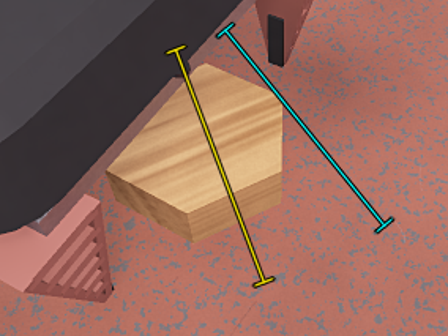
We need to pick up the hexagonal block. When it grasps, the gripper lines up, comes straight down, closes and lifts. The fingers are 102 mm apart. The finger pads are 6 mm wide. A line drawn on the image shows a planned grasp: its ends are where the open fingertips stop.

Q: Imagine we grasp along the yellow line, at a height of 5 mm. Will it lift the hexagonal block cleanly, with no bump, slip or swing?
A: Yes
